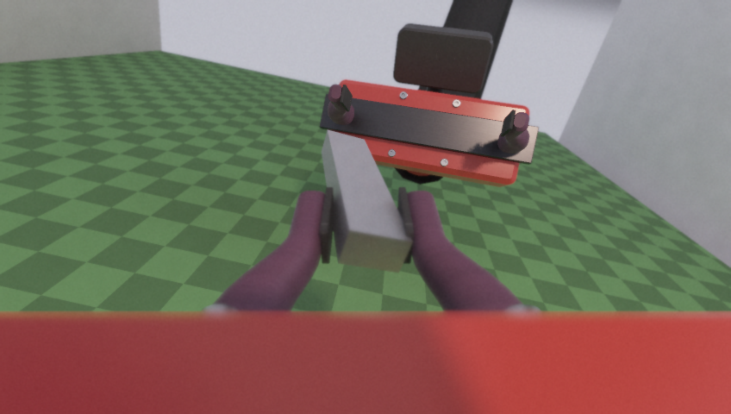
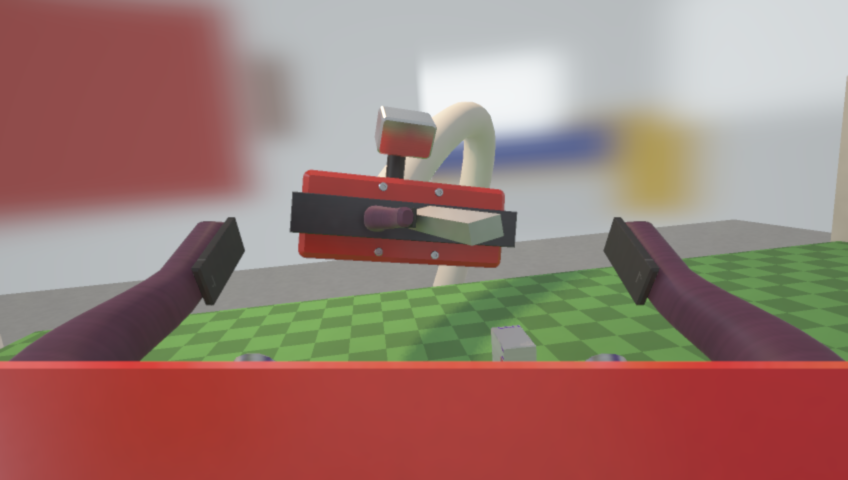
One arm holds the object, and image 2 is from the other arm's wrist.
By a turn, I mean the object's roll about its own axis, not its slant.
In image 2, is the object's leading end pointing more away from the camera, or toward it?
Toward

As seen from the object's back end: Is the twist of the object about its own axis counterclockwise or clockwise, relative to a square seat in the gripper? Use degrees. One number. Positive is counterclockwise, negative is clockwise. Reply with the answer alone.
-18

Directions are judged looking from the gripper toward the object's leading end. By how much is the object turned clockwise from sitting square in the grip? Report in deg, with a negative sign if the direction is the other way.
18

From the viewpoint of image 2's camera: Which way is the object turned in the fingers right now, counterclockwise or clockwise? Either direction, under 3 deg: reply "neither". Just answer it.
Counterclockwise

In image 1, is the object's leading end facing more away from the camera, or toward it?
Away
